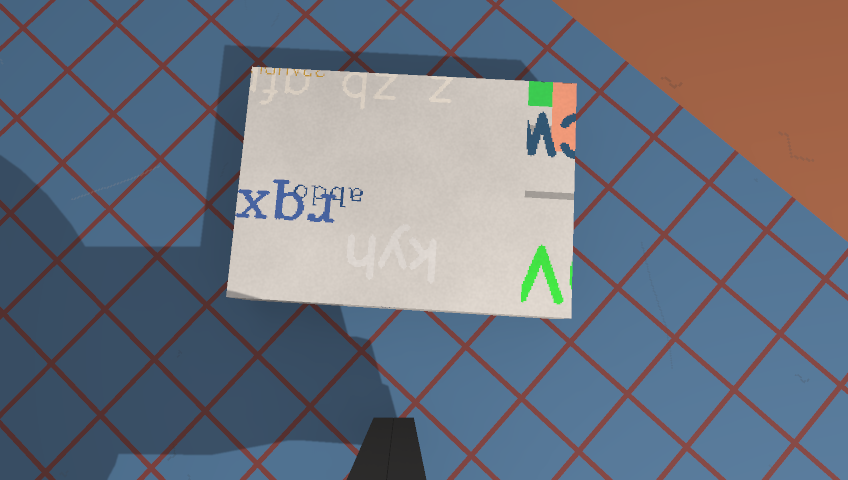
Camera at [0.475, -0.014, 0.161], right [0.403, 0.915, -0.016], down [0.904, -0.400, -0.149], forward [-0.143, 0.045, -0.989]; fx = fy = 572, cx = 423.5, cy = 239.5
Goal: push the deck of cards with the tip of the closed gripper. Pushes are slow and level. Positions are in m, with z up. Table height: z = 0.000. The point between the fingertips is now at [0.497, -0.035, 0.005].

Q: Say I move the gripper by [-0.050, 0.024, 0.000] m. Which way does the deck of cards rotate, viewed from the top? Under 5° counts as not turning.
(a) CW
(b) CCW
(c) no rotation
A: c

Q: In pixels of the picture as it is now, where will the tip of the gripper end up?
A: [403, 224]

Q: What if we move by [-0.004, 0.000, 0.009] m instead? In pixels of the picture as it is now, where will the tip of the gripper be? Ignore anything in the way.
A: [386, 427]
